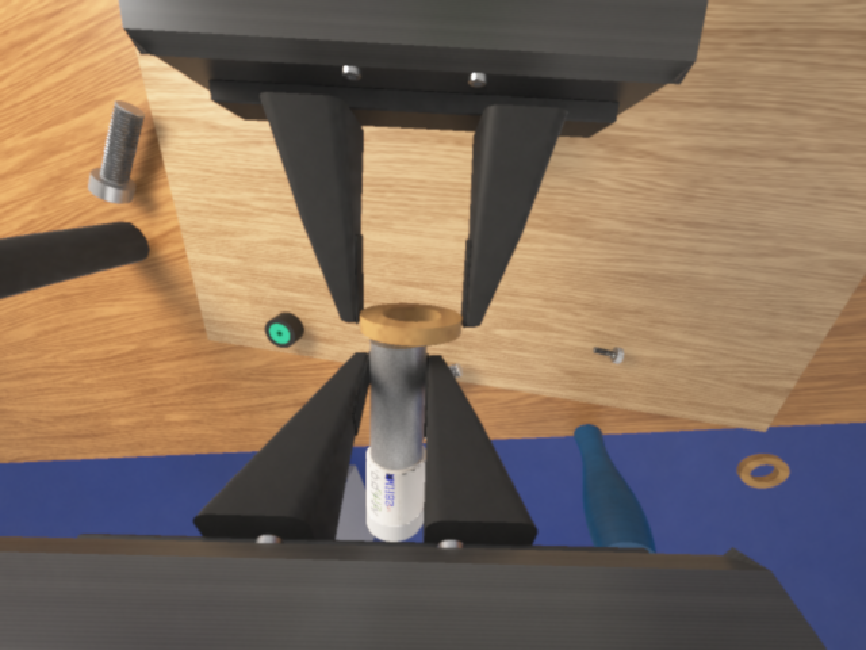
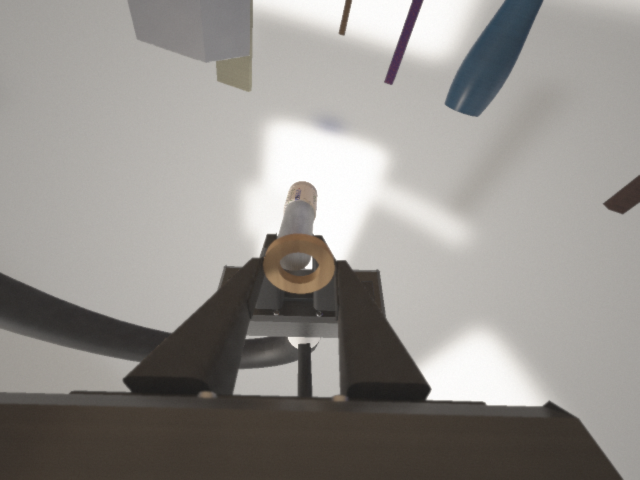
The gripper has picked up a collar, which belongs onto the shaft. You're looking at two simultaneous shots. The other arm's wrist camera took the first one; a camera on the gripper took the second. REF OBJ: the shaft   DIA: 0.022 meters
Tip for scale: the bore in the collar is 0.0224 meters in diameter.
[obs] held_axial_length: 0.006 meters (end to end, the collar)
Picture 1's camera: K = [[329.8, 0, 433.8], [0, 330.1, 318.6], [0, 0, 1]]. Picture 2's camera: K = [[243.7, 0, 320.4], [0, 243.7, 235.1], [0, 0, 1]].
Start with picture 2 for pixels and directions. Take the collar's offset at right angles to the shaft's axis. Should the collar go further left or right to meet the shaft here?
left
